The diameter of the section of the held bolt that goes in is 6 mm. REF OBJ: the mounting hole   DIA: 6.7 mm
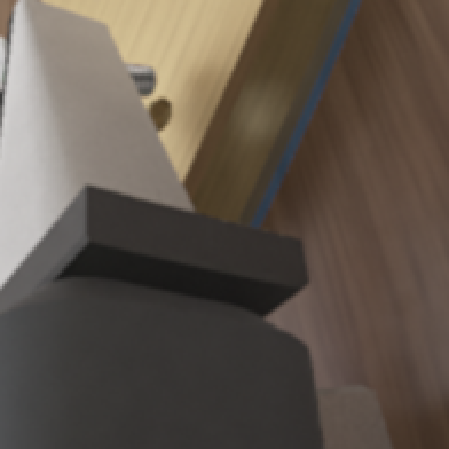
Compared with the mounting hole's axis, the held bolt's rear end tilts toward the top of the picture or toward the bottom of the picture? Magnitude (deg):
down, 10°
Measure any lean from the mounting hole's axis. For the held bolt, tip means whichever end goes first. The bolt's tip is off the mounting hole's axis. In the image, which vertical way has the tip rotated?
Up
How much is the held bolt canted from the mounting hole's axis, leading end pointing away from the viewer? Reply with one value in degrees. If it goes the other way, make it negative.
-6
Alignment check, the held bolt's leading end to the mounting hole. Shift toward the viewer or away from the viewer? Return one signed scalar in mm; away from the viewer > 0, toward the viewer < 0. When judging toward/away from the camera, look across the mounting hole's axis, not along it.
4
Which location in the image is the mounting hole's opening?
(158, 113)
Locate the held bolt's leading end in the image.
(148, 81)
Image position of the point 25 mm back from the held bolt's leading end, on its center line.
(26, 68)
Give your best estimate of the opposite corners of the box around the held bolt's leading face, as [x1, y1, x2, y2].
[140, 66, 157, 97]
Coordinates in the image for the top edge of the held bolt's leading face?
(151, 66)
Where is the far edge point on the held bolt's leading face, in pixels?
(140, 79)
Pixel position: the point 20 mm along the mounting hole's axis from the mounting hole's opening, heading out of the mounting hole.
(77, 90)
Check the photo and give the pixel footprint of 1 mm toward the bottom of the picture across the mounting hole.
5.2
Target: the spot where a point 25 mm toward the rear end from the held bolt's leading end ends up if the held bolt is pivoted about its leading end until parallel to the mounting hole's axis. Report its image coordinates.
(39, 46)
